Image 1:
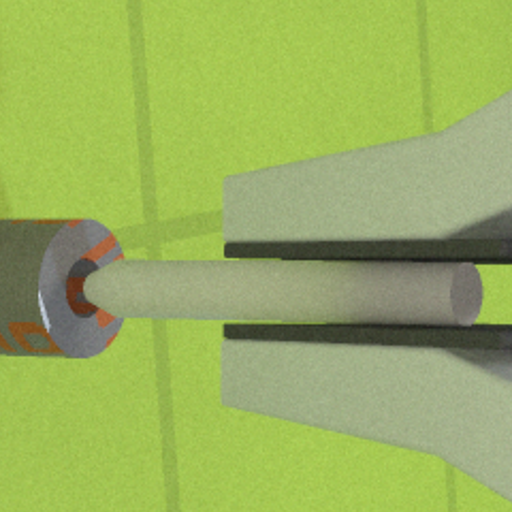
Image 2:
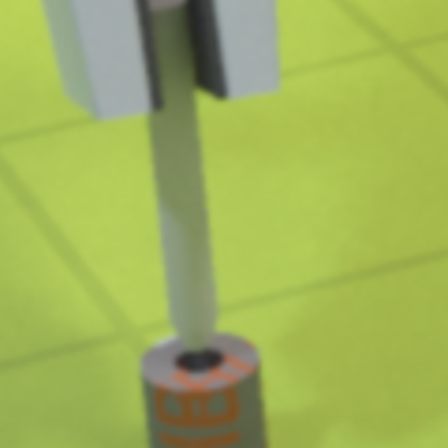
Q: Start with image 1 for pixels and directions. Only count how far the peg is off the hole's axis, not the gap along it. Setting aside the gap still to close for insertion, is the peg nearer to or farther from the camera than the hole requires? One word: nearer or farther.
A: nearer

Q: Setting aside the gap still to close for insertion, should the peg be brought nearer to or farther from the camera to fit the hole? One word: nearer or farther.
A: farther

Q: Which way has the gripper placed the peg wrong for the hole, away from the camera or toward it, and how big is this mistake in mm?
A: Toward the camera, 1 mm.
